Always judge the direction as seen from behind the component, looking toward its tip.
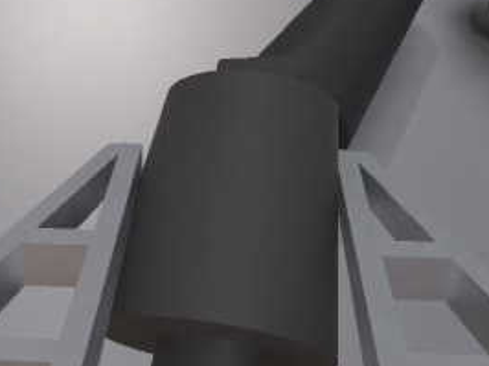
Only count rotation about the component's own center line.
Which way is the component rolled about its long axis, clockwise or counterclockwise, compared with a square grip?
counterclockwise

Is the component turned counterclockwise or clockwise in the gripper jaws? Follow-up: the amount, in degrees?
counterclockwise, 22 deg
